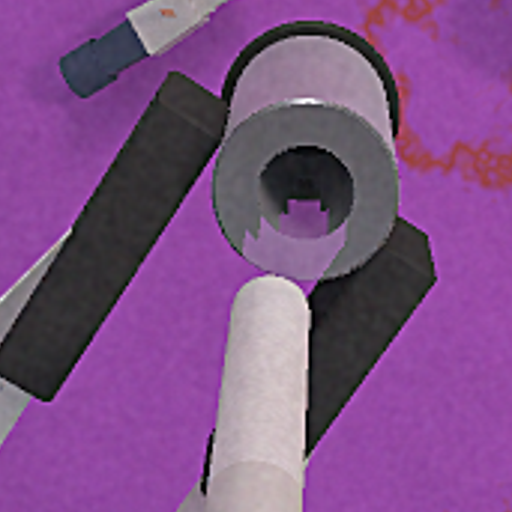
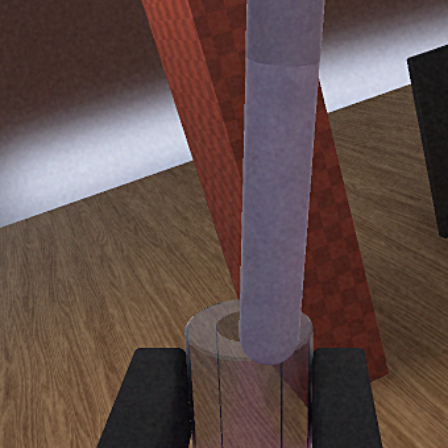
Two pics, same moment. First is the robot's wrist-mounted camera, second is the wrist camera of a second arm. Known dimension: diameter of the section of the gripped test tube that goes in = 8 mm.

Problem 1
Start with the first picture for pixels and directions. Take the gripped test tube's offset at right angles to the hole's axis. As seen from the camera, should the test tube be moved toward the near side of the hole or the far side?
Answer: near

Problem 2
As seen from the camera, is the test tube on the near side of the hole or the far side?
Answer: far

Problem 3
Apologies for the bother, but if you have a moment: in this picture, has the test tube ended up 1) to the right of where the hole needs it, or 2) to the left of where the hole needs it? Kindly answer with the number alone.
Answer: 2

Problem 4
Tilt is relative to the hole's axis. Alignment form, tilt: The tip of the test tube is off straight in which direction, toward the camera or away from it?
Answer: The tip is off straight by 6° toward the camera.

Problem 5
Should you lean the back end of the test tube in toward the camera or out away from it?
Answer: toward

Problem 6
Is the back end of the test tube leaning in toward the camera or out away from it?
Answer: away
